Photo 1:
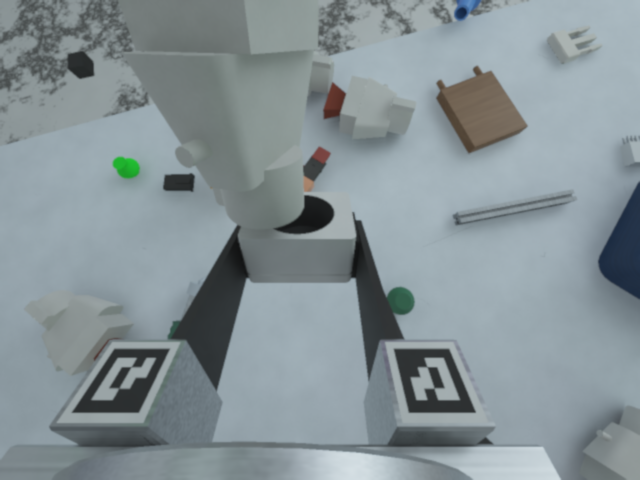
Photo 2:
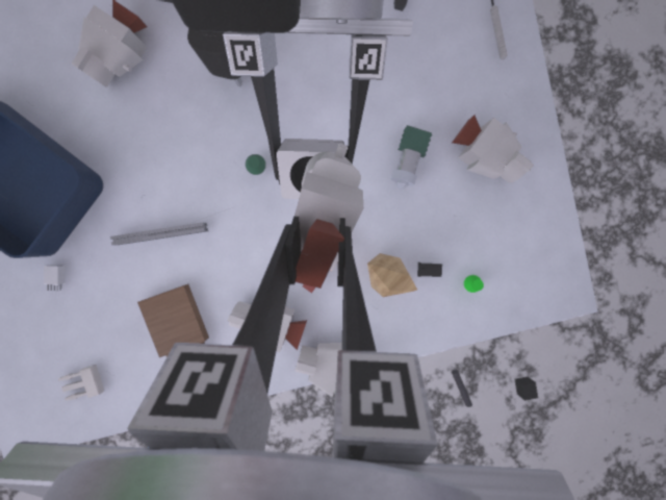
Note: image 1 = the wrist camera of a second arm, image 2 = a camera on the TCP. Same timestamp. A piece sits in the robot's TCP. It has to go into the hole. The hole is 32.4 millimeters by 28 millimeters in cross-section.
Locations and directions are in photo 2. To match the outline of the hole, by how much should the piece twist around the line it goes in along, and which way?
Anticlockwise, 17°.

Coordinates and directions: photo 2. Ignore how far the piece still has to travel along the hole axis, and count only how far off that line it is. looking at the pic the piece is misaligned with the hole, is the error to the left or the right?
to the right

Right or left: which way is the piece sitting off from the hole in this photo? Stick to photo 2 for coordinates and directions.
right

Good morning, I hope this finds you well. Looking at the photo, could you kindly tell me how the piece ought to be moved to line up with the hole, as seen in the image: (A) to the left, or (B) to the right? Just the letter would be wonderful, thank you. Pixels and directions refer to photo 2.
A

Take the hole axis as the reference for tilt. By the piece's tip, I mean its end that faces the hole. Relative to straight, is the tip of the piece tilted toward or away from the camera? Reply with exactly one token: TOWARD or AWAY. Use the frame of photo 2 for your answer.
TOWARD

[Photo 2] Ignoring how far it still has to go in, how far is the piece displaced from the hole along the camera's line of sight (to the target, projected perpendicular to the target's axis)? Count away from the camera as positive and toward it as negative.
-8.1 mm

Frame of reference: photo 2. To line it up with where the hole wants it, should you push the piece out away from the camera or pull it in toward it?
Push out

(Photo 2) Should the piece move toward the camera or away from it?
away
